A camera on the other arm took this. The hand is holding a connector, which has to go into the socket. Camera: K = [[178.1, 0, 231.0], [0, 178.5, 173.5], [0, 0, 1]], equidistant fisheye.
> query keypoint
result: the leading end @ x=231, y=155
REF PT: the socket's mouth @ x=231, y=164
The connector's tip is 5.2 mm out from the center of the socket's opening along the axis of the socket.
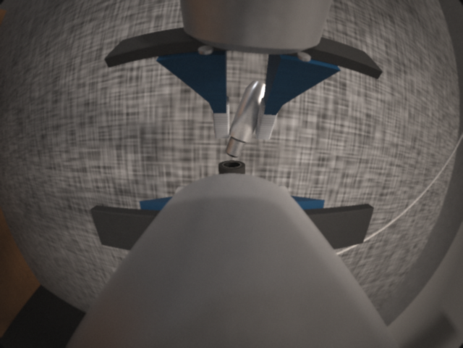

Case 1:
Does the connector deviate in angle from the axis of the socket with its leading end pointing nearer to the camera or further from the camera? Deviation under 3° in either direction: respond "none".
none
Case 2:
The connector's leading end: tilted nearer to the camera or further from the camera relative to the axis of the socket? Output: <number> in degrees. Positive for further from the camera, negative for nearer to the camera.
+1
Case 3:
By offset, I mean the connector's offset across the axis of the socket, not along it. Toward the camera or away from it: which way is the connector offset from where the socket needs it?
Away
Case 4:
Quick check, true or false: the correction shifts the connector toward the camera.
True
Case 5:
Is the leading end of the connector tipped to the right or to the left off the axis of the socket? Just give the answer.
left
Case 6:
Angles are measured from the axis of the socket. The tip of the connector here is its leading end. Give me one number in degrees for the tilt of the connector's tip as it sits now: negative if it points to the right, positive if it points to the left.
+21°
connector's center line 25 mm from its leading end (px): x=244, y=122
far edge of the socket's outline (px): x=231, y=161
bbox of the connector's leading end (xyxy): [226, 152, 237, 157]
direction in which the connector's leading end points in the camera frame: [-0.35, 0.86, 0.38]
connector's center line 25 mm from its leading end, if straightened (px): x=231, y=120
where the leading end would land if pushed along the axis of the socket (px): x=231, y=162
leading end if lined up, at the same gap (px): x=231, y=157
